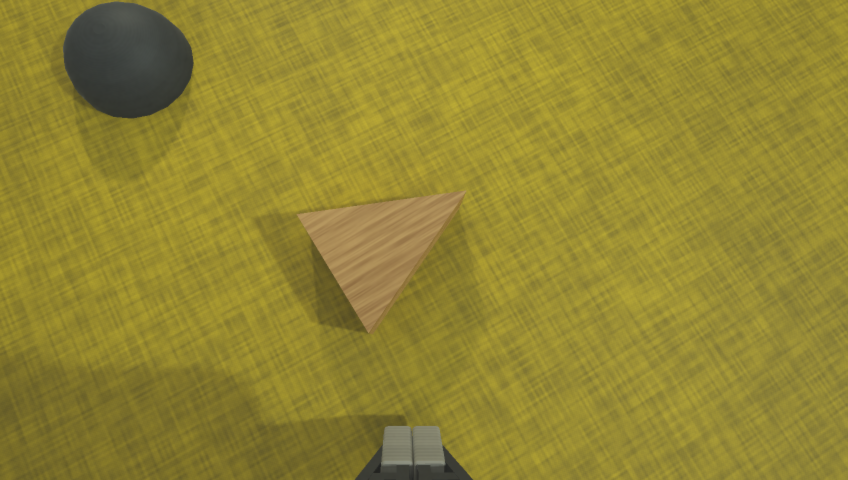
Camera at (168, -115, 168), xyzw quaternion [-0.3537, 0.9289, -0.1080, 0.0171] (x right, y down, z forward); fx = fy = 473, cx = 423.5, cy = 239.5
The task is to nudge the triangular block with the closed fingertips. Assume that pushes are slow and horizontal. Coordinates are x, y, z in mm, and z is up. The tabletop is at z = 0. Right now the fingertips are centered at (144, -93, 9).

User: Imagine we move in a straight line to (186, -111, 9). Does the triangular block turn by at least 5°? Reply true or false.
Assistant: true

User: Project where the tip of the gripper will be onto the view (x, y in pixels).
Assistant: (353, 315)

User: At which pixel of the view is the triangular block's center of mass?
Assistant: (379, 250)

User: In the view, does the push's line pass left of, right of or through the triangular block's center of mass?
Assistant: Left of it

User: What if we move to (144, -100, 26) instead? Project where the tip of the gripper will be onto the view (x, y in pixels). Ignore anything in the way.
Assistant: (431, 441)
